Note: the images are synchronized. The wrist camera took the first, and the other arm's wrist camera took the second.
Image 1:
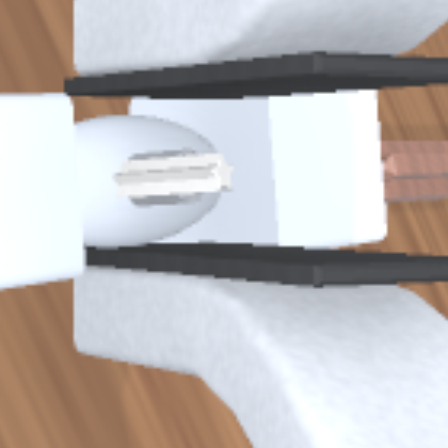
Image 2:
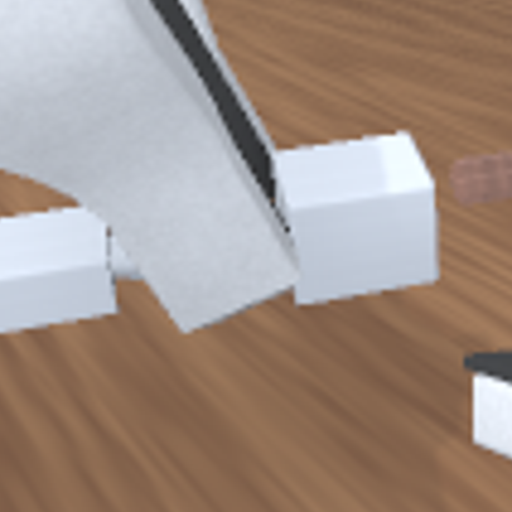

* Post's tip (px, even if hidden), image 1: (365, 172)
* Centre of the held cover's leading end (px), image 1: (315, 165)
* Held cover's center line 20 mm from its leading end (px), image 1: (175, 176)
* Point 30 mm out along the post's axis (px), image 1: (152, 180)
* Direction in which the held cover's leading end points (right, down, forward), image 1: [0.62, -0.05, 0.78]
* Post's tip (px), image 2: (452, 183)
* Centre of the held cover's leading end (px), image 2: (423, 205)
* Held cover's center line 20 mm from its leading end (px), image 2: (253, 233)
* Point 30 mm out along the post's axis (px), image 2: (191, 221)
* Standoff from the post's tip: 3.4 mm
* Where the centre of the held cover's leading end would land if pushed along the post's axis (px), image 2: (451, 201)
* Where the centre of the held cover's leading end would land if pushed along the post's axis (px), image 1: (335, 164)

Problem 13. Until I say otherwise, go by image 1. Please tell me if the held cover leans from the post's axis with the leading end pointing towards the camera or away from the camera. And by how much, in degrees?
0°

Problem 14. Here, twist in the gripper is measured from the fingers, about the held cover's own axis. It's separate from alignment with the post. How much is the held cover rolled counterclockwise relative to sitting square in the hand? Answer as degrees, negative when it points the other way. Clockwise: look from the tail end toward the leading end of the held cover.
3

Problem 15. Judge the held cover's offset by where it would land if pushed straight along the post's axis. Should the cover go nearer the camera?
Yes

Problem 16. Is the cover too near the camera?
No

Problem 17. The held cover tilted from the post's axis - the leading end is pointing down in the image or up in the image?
Up

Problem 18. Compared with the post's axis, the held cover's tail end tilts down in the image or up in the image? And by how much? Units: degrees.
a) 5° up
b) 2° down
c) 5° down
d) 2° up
b

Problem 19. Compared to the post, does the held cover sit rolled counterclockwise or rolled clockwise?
Clockwise

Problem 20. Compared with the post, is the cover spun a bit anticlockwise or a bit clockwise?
clockwise

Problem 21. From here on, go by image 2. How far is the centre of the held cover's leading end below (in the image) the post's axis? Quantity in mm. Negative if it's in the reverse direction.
2.0

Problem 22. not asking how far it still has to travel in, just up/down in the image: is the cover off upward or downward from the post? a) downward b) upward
a
